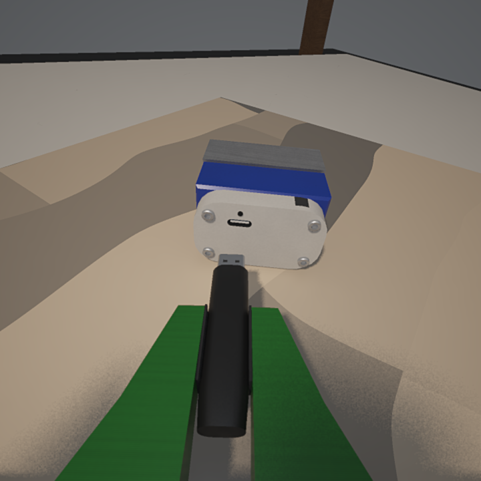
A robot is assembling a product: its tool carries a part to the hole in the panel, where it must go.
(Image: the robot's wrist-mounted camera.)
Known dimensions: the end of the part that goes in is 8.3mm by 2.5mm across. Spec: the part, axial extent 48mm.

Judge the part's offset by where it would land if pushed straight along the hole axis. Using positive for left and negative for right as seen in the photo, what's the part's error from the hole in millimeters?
+1.2 mm
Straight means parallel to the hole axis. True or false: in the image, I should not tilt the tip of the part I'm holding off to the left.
True
